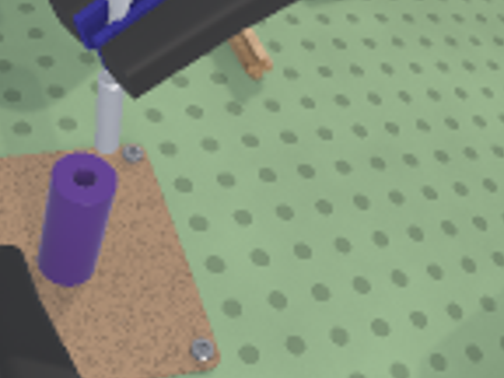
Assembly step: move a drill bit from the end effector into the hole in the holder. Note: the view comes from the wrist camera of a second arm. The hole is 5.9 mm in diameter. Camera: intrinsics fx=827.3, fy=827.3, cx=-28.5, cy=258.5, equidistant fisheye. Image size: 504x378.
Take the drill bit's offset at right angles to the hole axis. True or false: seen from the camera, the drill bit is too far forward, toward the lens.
True
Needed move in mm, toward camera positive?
-6.5 mm
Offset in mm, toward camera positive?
6.5 mm
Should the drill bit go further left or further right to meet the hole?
left
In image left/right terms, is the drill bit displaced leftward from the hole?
No
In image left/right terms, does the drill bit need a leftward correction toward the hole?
Yes
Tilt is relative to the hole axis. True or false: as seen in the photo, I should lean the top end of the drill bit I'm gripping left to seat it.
False
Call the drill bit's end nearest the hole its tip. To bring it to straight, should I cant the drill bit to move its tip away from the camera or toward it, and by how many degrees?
Tip toward the camera, 12.3°
